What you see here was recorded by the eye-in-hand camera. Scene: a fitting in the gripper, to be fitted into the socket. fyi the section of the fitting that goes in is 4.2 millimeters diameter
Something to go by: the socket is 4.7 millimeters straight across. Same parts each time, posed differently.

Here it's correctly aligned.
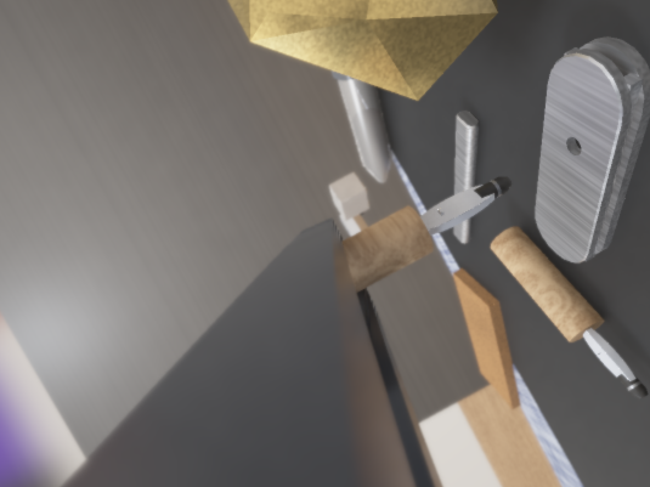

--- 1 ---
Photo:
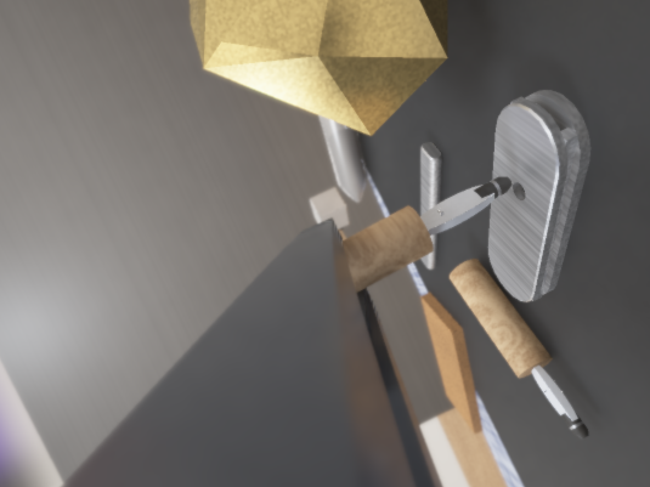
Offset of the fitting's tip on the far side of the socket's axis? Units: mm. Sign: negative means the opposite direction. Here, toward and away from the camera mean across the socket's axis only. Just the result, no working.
-2
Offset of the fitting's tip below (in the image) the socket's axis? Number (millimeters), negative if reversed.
-3
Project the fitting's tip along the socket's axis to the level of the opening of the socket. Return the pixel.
(517, 177)
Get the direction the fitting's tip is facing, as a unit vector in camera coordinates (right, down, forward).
[0.88, -0.47, 0.01]

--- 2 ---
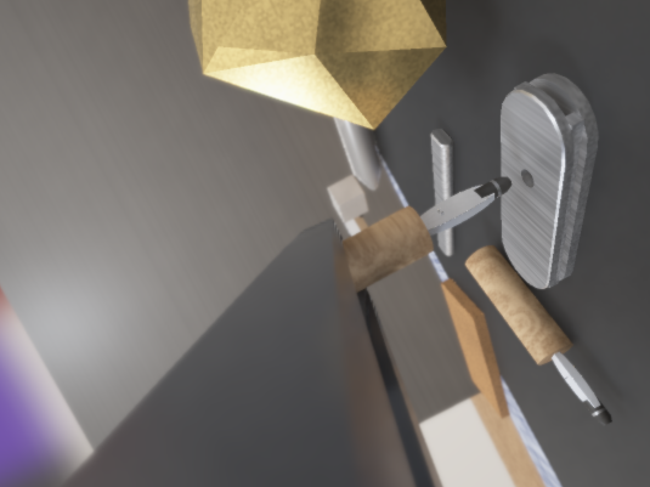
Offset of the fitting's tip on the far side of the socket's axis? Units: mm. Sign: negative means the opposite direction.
0
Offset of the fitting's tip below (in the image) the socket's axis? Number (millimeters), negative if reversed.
-1
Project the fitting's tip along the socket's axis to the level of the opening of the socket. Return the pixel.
(523, 173)
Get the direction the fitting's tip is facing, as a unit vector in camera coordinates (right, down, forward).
[0.88, -0.47, 0.01]

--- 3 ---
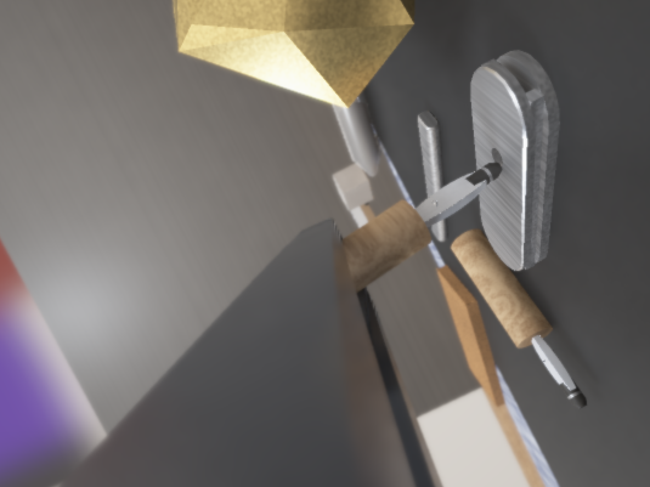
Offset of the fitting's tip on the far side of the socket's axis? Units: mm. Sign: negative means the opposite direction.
1
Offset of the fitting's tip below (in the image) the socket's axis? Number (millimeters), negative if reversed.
2
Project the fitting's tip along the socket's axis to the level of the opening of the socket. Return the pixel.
(499, 166)
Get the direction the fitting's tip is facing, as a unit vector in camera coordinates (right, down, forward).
[0.83, -0.55, 0.03]

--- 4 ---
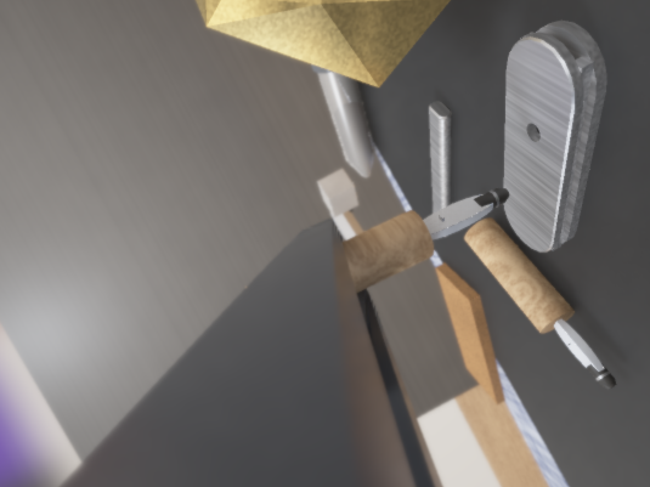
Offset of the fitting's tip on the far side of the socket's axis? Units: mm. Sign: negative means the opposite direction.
4
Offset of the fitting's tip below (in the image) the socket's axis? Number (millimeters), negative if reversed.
10
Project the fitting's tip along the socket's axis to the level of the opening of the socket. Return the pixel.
(543, 172)
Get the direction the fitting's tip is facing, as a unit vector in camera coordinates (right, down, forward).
[0.90, -0.43, 0.10]

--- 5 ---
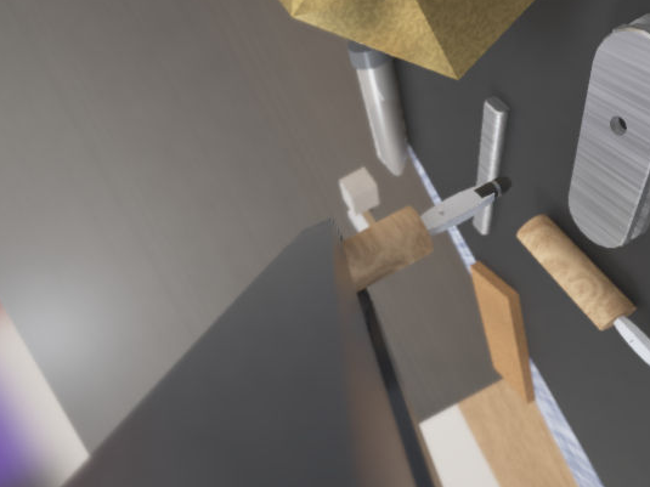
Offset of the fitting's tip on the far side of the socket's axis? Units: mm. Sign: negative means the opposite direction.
2
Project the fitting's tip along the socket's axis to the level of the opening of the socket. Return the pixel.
(612, 126)
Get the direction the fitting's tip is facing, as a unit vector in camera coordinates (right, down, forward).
[0.88, -0.47, 0.01]

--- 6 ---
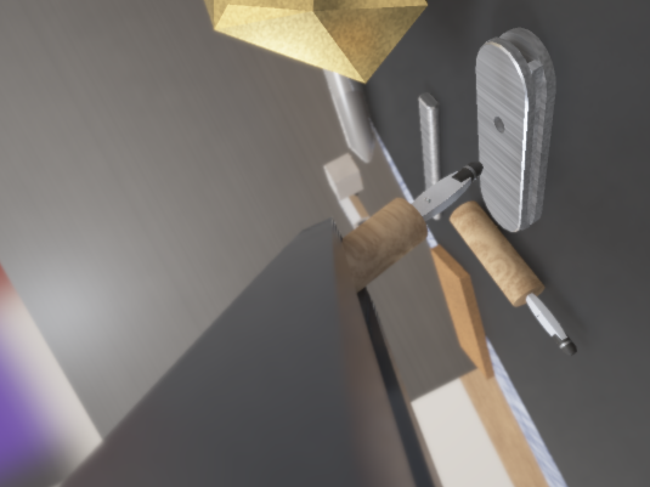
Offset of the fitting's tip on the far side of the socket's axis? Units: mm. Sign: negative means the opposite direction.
-7
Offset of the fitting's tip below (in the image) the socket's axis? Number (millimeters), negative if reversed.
7
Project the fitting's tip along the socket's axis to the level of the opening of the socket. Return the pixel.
(522, 143)
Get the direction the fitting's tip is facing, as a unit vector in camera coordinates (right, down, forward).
[0.78, -0.59, 0.20]

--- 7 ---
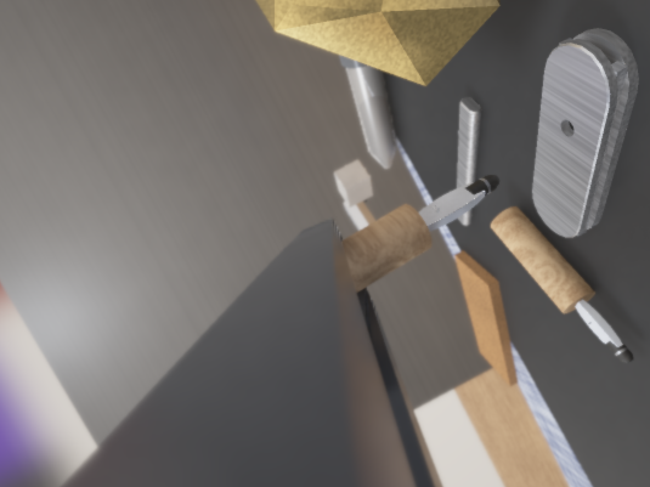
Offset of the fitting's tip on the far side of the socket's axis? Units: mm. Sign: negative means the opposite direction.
-6
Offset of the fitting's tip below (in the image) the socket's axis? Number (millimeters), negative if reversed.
3
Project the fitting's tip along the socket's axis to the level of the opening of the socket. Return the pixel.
(586, 131)
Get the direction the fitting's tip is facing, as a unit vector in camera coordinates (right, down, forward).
[0.85, -0.51, 0.13]
